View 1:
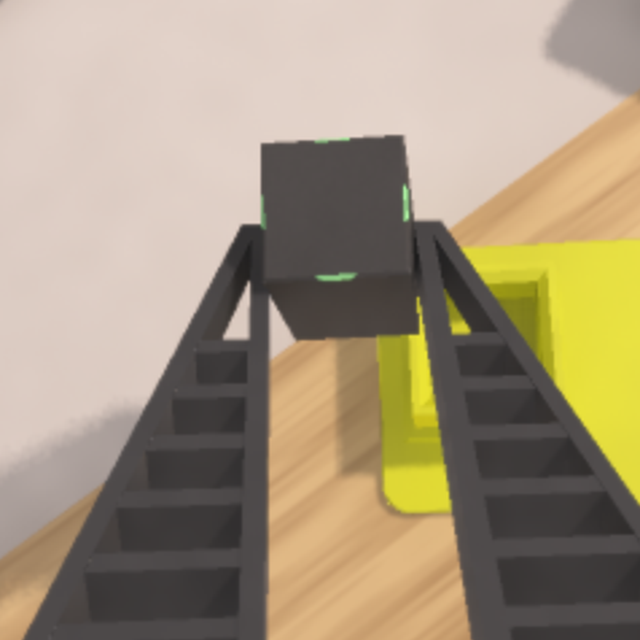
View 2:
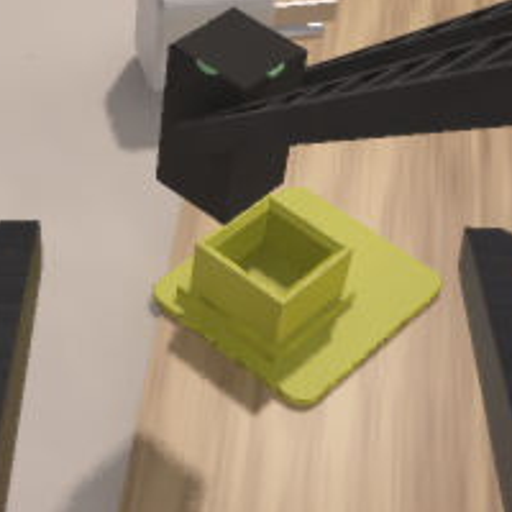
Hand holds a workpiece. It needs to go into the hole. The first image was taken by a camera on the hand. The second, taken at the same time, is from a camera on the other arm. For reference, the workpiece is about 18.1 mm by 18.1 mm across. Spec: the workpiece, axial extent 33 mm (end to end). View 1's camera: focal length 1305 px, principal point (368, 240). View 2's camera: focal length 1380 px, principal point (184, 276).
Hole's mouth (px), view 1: (484, 336)
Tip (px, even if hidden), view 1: (355, 278)
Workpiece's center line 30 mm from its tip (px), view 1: (336, 215)
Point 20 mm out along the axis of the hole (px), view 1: (486, 307)
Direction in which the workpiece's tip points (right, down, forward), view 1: [0.07, 0.29, 0.95]
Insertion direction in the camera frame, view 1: [0.07, 0.29, 0.95]
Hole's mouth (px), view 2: (275, 245)
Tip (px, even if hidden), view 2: (219, 182)
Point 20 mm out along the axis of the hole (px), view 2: (287, 177)
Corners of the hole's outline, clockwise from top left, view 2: (214, 243), (269, 203), (335, 247), (280, 290)
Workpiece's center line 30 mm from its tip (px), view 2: (236, 61)
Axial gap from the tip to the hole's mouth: 28 mm
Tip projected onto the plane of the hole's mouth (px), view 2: (205, 280)
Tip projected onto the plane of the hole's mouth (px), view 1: (368, 322)
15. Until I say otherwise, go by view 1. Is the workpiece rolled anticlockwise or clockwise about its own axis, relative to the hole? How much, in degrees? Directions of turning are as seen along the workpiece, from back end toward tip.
0°
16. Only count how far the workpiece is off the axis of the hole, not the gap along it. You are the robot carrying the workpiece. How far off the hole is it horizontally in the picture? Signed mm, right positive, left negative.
-19 mm
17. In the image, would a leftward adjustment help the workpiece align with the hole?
No
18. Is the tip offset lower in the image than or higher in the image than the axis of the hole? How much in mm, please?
Higher, 3 mm
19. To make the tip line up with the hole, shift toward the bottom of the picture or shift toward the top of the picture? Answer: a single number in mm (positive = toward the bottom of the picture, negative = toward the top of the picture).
3
